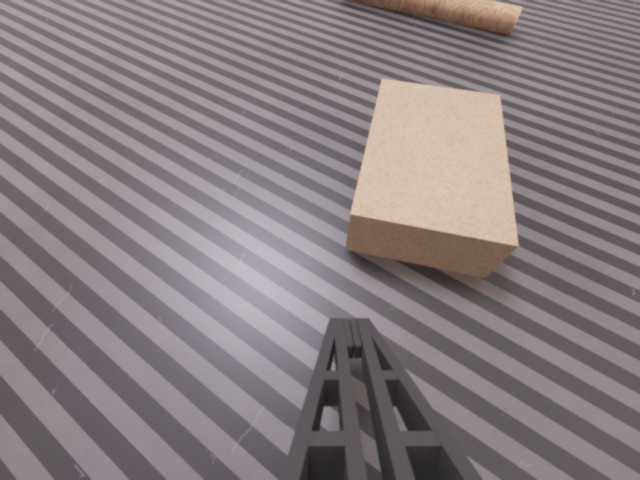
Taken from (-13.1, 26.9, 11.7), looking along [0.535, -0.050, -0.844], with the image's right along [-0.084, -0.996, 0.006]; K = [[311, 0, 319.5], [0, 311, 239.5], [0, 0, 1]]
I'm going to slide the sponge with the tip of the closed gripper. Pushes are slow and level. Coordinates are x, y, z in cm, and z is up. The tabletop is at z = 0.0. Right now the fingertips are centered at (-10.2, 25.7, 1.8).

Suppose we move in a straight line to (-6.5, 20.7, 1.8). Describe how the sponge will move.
It slides, and turns counterclockwise by about 15° (seen from above).

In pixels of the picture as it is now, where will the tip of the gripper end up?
(463, 222)
